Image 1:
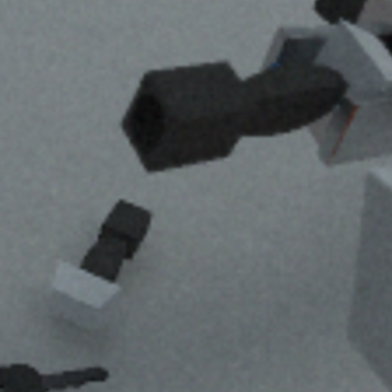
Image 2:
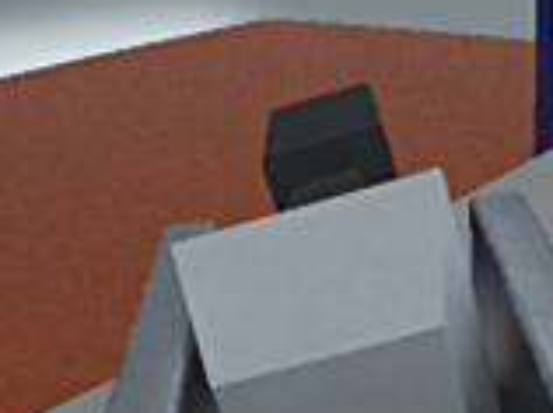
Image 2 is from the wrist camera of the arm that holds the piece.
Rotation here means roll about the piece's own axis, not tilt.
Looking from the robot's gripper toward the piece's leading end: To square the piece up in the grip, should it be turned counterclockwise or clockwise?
Clockwise

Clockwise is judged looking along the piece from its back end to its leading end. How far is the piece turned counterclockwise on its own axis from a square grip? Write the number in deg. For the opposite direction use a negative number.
10.9

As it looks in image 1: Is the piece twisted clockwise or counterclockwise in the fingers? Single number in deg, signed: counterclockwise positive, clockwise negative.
-10.9

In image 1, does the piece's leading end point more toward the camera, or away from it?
Toward
